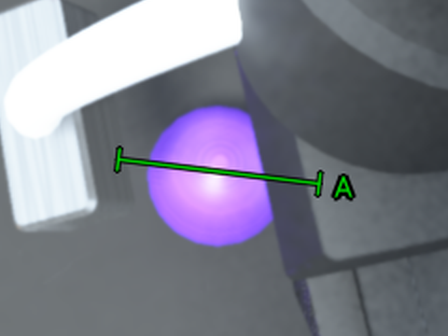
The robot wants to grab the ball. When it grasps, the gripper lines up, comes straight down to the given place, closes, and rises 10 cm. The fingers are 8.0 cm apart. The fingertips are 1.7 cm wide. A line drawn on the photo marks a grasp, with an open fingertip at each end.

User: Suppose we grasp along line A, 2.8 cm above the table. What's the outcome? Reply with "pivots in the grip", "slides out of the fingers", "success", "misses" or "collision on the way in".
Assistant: success
